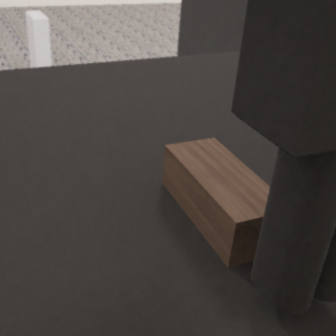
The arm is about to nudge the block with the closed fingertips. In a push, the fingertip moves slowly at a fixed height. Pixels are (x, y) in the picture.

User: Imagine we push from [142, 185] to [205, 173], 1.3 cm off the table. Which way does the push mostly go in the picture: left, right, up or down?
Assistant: right

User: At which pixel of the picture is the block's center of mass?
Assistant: [220, 194]

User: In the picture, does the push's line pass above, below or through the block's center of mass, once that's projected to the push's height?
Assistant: Above it

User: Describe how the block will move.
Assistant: It slides, and turns clockwise by about 30° (seen from above).
